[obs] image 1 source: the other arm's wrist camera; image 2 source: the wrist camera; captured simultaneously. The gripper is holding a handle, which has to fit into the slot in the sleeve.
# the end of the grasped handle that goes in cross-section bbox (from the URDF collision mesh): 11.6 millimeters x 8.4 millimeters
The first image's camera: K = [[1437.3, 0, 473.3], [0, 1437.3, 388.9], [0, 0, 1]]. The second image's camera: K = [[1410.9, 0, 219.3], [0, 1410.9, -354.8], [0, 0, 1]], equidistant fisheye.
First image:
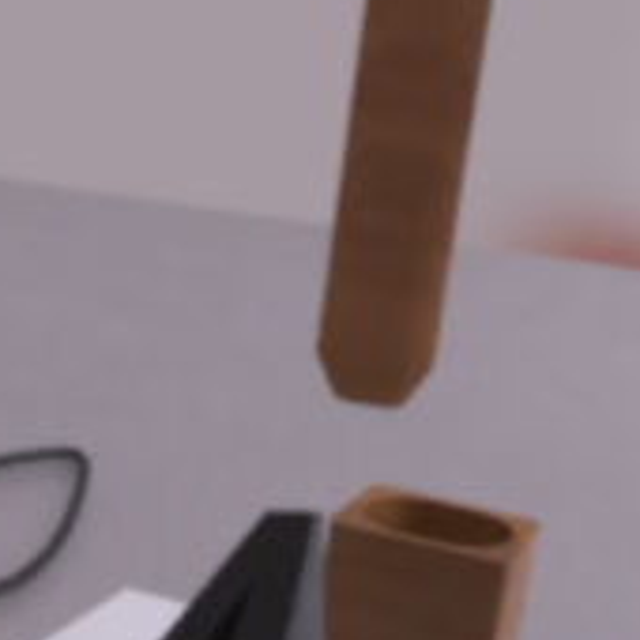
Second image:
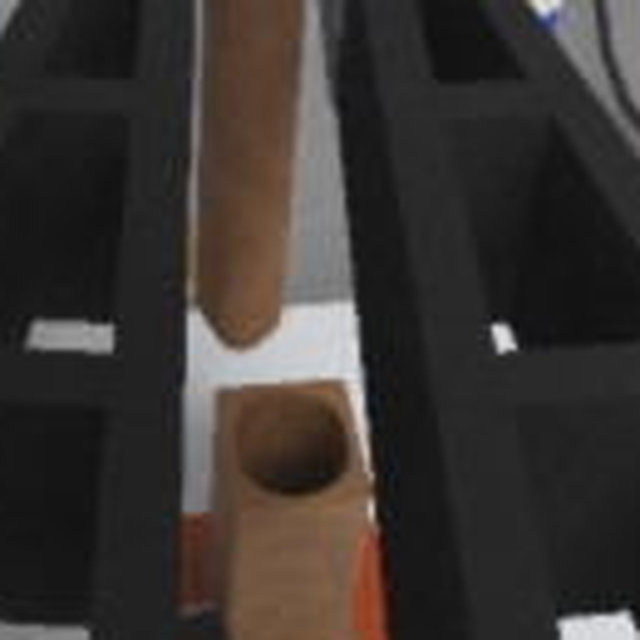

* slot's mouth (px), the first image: (438, 521)
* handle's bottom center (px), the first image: (368, 399)
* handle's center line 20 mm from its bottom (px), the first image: (399, 197)
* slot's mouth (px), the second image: (291, 442)
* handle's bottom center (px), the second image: (236, 329)
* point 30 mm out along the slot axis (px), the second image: (309, 264)
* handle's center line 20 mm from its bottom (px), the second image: (243, 201)
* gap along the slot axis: 12.4 mm
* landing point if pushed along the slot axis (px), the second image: (232, 397)
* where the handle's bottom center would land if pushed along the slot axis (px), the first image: (350, 519)
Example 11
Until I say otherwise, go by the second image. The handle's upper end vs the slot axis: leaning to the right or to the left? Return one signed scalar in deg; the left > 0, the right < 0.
0
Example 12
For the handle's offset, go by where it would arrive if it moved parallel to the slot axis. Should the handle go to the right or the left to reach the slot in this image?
The right
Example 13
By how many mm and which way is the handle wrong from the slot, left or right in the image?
7.1 mm left
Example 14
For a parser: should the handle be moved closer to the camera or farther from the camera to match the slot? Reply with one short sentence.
It should be moved closer to the camera.
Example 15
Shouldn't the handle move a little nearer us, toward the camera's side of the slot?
Yes
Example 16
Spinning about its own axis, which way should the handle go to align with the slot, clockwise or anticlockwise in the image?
It should go clockwise.
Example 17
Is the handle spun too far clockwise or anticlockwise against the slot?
anticlockwise
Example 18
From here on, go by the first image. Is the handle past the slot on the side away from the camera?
No
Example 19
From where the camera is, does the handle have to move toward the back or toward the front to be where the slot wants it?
back
